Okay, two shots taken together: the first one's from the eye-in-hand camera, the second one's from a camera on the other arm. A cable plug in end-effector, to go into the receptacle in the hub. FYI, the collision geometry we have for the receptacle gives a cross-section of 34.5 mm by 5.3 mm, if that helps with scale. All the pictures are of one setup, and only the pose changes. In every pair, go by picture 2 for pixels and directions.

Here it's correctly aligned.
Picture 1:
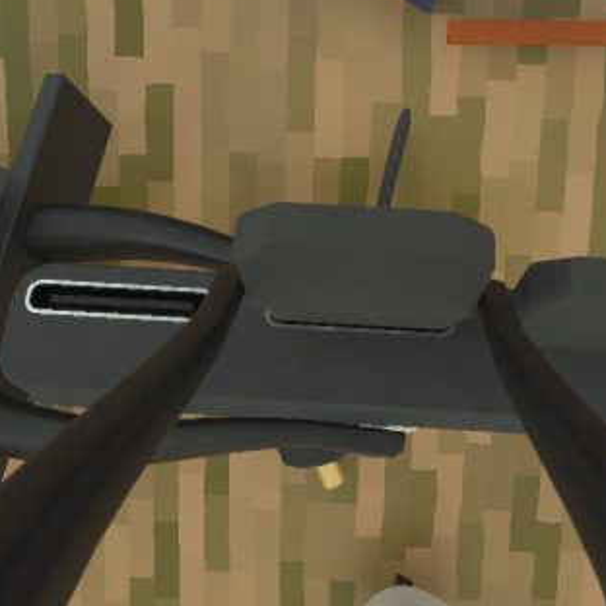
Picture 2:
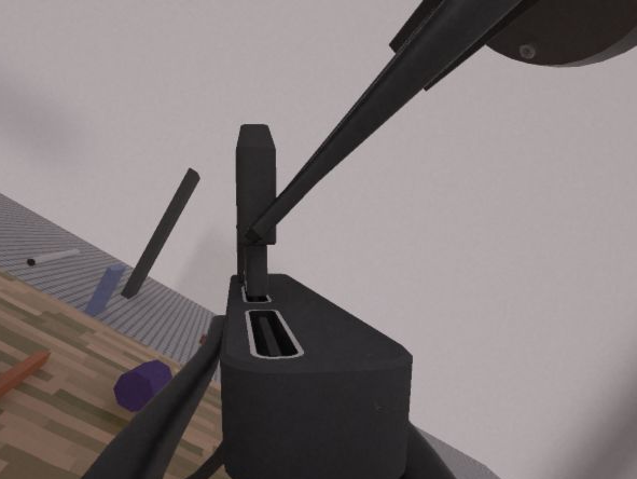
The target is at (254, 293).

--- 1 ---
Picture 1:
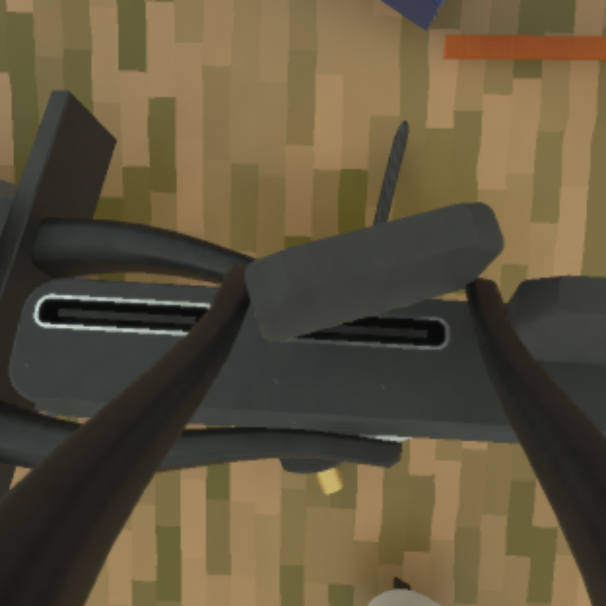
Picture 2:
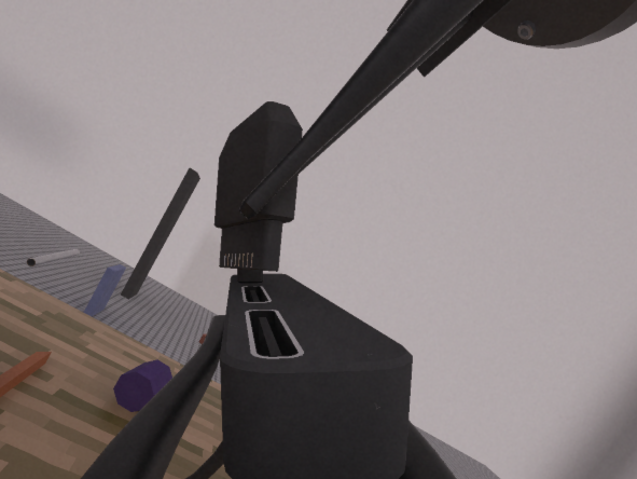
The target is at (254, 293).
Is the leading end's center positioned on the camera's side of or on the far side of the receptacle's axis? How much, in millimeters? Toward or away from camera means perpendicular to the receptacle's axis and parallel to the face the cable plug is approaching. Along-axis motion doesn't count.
0 mm
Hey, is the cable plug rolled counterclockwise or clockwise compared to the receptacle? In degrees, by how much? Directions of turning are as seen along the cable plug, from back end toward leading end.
Counterclockwise, 20.2 deg
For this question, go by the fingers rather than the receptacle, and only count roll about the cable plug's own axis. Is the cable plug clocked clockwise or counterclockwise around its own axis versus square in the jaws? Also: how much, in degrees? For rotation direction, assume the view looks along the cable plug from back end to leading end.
Counterclockwise, 20.0 deg
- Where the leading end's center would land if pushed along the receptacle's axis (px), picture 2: (245, 293)
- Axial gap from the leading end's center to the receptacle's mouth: 7 mm

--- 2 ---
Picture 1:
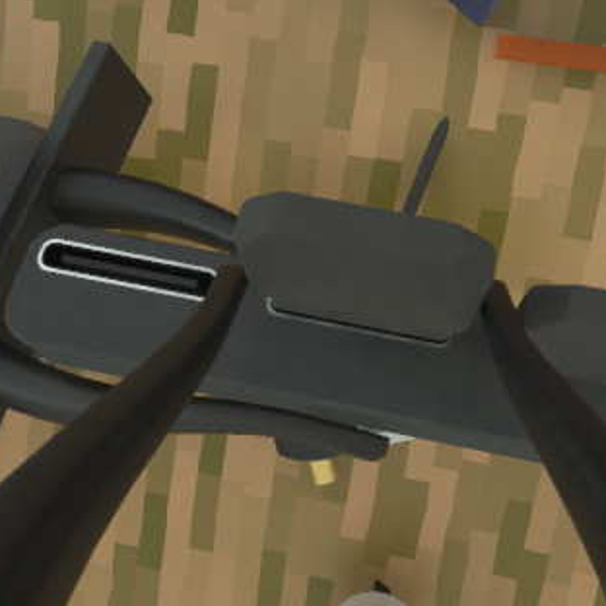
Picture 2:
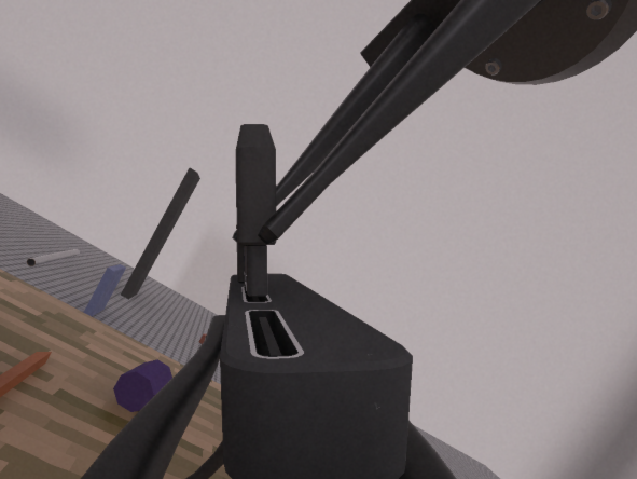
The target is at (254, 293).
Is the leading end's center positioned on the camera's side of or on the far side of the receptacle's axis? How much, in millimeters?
0 mm
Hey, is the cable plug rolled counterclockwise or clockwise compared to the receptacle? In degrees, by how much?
0.0 deg
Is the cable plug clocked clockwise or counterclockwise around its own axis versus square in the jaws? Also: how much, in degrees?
Clockwise, 8.1 deg
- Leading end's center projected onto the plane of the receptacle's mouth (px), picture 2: (254, 293)
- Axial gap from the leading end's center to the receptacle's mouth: 1 mm

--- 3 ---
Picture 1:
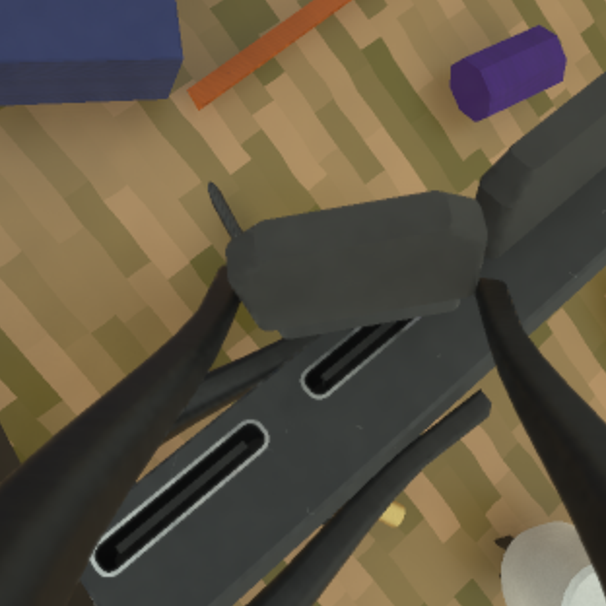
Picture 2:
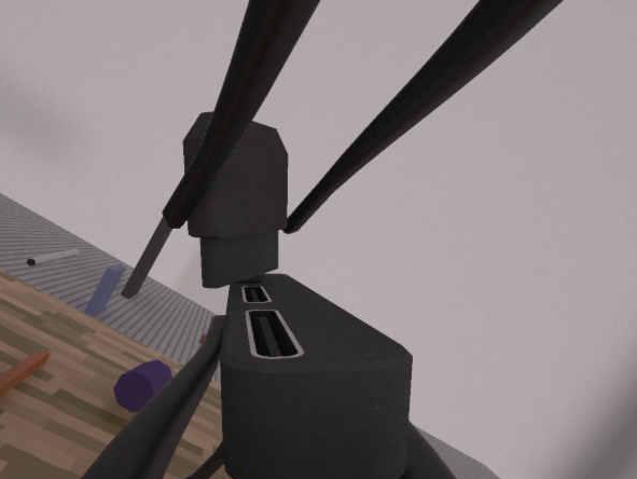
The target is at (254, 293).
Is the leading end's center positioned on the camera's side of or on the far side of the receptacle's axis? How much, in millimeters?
0 mm
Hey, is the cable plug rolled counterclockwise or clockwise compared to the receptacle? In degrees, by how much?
Clockwise, 32.7 deg
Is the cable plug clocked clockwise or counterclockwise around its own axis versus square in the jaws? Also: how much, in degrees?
Counterclockwise, 12.1 deg
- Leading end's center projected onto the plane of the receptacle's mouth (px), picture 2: (245, 293)
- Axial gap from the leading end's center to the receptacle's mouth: 5 mm

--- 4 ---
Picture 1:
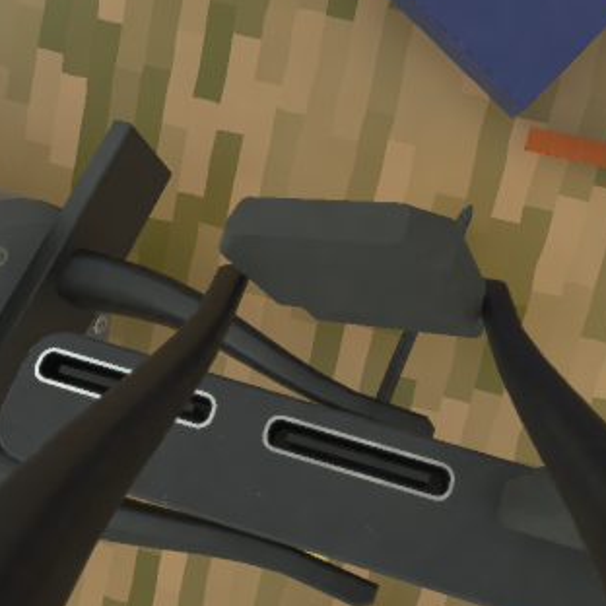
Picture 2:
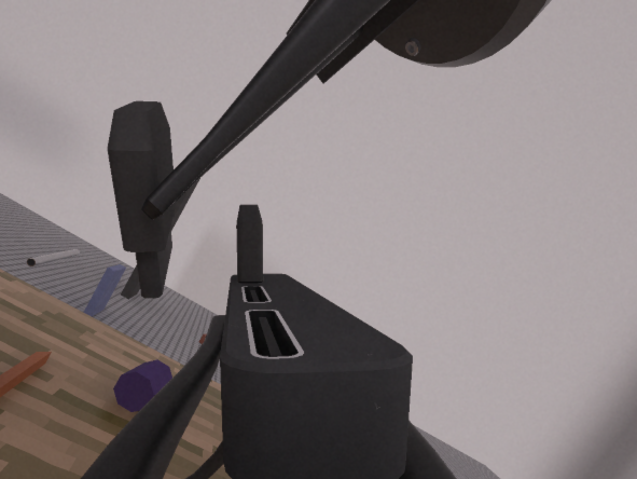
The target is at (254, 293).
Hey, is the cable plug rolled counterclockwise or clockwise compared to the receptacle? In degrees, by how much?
Counterclockwise, 2.8 deg
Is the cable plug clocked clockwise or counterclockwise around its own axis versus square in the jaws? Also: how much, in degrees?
Clockwise, 10.9 deg
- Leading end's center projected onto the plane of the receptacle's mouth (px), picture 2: (160, 295)
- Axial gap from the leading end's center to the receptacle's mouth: 7 mm

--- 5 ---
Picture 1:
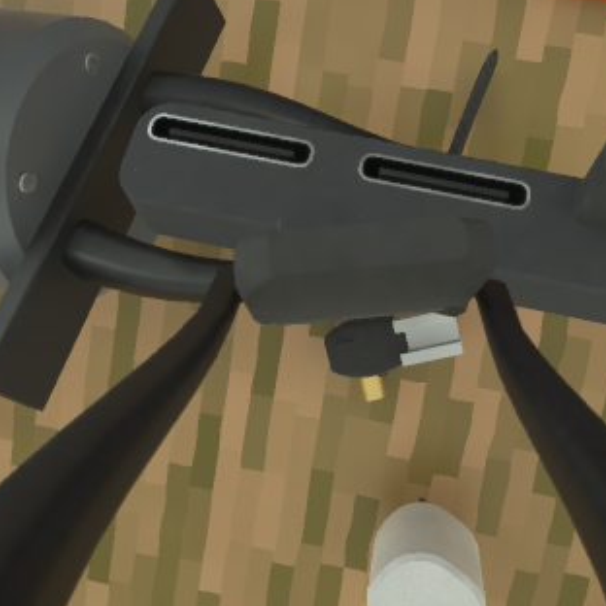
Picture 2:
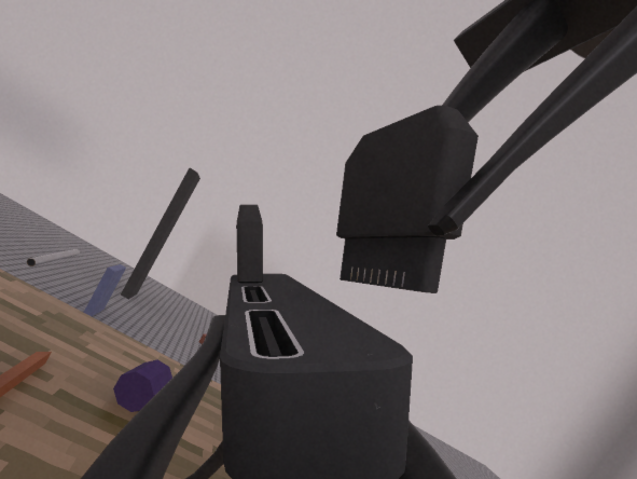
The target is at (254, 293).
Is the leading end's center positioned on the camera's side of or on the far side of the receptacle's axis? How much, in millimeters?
Camera's side, 5 mm
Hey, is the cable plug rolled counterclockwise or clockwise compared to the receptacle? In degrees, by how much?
Counterclockwise, 17.8 deg
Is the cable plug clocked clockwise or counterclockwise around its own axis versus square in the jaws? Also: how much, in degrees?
Counterclockwise, 9.1 deg
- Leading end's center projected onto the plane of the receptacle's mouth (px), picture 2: (381, 296)
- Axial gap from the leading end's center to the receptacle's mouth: 3 mm
